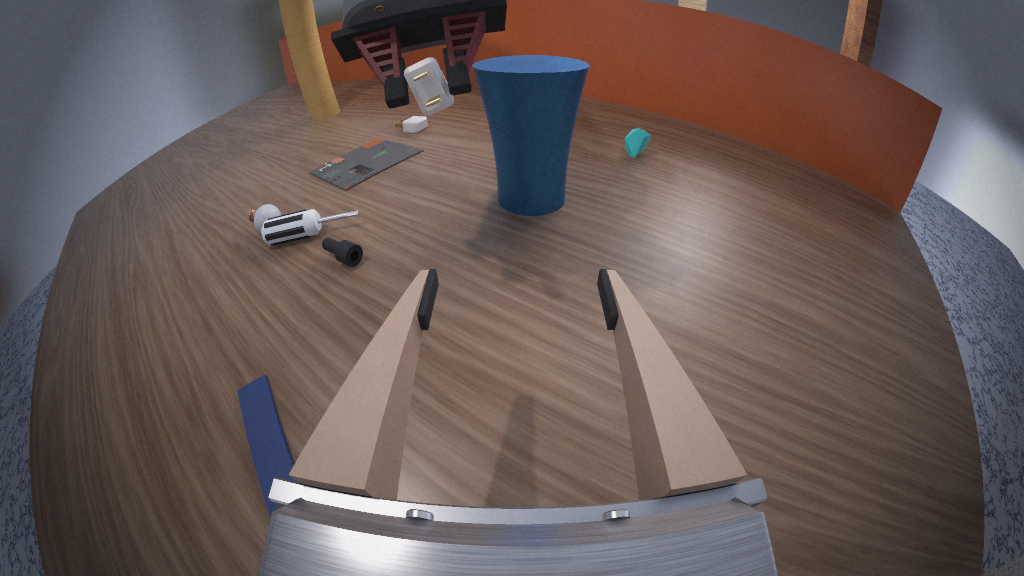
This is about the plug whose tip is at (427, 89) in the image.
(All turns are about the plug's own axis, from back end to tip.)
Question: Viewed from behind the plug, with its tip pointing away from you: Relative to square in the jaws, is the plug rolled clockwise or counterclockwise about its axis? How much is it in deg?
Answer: Clockwise, 14.8°
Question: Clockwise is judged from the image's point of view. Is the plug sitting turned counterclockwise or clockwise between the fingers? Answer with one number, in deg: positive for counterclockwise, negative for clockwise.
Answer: 14.8
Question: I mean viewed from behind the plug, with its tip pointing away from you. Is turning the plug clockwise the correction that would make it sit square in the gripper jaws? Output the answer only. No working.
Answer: No
